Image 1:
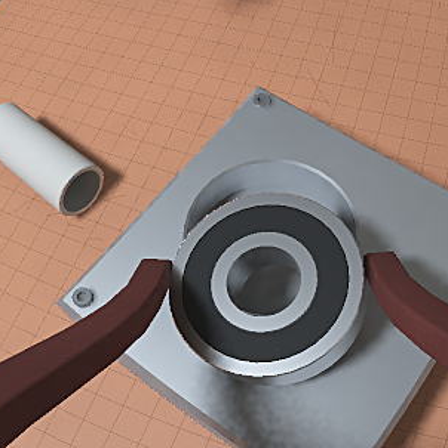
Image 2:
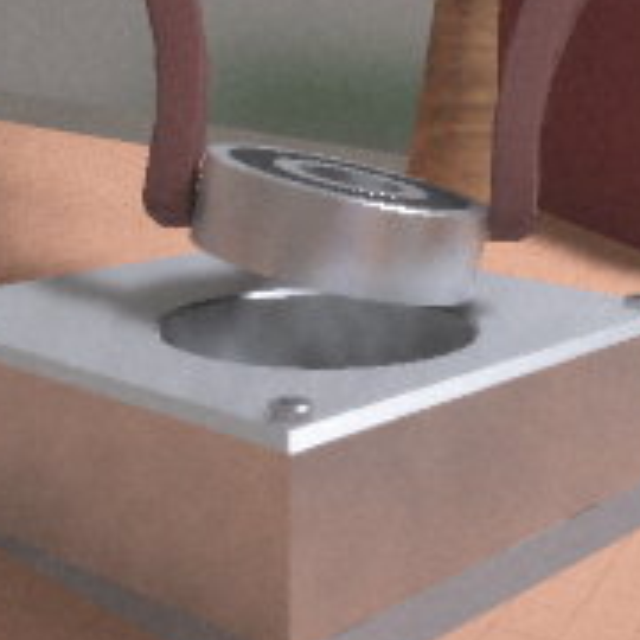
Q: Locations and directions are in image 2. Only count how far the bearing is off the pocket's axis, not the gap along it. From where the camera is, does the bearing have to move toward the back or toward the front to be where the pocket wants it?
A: front
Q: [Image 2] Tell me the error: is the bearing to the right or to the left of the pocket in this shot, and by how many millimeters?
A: To the right, 2 millimeters
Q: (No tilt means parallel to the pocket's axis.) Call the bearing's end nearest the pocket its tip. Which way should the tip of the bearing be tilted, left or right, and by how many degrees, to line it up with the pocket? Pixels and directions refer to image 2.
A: Right, 11 degrees
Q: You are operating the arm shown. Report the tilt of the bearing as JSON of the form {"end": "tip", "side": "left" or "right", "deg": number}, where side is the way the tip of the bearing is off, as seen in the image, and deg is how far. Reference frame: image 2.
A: {"end": "tip", "side": "left", "deg": 11}
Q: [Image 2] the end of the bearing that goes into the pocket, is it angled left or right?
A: left
